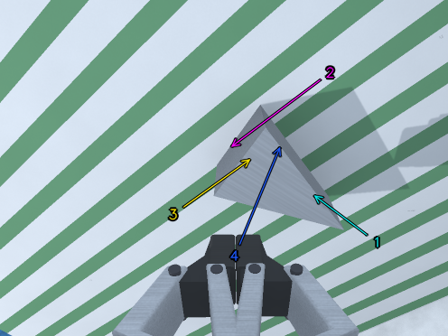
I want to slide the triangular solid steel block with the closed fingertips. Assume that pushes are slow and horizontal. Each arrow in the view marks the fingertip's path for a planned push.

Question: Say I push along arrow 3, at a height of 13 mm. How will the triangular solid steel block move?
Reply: It slides, and turns clockwise by about 45° (seen from above).
